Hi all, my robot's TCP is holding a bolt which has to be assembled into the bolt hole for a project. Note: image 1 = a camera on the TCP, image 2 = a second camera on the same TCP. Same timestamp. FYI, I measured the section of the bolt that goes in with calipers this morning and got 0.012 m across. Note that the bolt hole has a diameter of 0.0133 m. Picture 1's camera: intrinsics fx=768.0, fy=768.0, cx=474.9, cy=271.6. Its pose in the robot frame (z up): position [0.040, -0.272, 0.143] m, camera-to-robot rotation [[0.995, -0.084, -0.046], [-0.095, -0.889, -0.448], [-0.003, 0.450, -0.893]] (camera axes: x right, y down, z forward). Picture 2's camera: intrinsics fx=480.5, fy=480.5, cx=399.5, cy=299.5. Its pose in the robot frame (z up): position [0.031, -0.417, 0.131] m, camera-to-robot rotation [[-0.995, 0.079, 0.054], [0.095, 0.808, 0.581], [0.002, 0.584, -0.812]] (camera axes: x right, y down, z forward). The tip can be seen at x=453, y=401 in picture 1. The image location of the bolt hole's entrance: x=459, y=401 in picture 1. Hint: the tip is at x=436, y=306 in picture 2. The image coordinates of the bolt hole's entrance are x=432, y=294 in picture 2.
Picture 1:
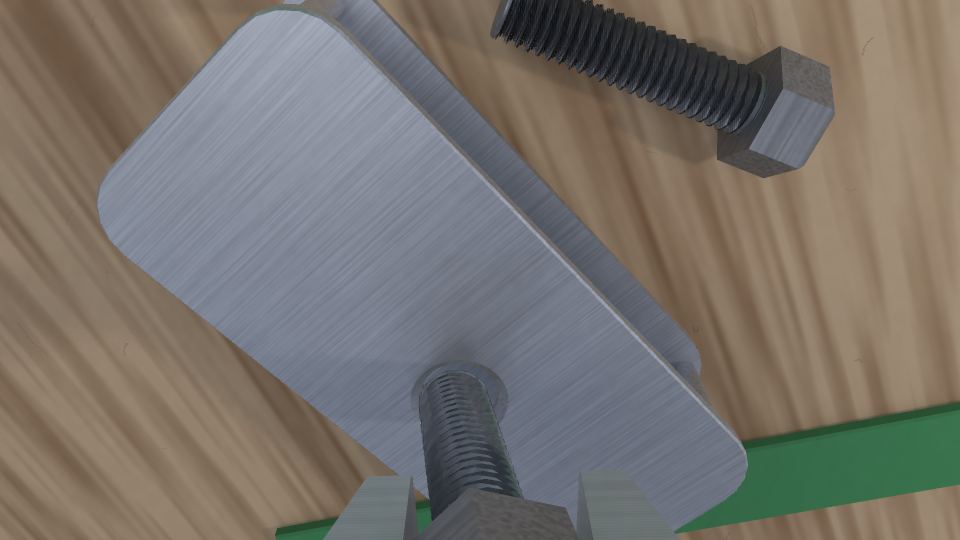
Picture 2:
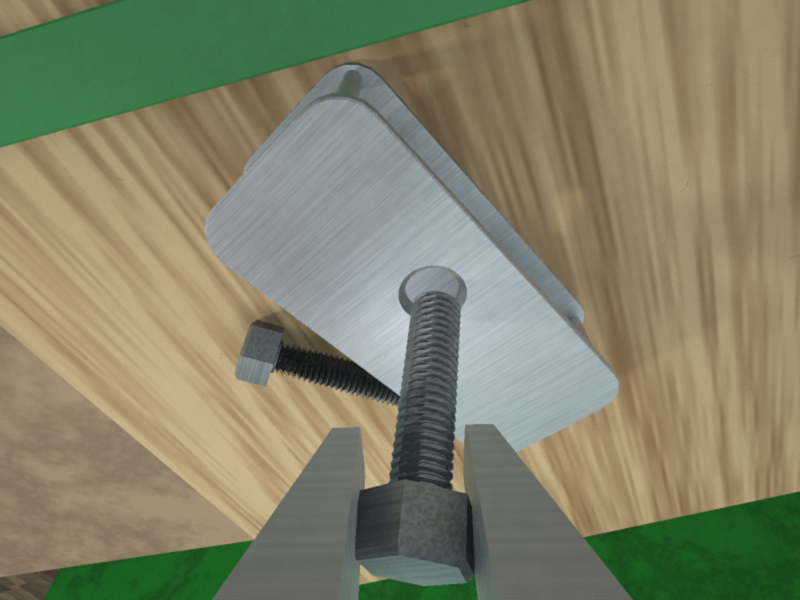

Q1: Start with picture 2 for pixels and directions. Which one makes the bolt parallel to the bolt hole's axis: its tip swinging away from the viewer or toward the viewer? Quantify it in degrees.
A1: 12 deg away
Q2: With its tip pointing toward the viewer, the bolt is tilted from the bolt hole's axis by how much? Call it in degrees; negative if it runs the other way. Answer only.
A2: 12
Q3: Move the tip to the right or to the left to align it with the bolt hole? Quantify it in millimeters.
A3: 1 mm left
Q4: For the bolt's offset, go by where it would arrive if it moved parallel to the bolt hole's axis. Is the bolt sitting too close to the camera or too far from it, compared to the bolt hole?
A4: Too far
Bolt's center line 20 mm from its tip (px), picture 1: x=466, y=458
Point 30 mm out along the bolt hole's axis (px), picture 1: x=454, y=534
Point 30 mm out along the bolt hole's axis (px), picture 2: x=441, y=384
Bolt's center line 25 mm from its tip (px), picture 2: x=428, y=397
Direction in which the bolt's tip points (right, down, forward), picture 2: [0.12, -0.74, 0.66]
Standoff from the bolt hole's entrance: 2 mm
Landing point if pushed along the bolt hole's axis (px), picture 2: x=435, y=300
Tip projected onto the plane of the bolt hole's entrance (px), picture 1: x=454, y=392
